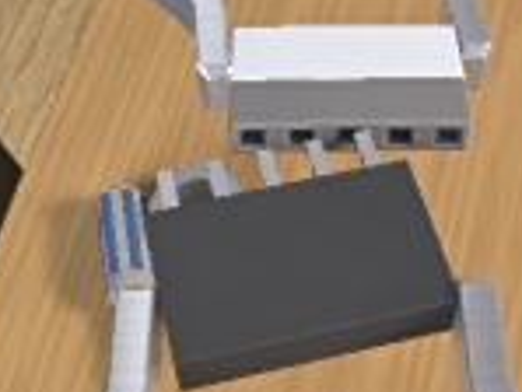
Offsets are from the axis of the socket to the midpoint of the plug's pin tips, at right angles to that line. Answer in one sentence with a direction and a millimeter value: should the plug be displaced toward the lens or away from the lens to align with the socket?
It should be displaced 2 mm away from the lens.

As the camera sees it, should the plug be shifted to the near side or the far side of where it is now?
the far side

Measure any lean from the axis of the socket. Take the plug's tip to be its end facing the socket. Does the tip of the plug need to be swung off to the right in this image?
Yes.

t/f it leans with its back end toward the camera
false

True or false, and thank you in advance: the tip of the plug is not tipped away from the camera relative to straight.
True

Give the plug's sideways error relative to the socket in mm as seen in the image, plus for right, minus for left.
-14 mm
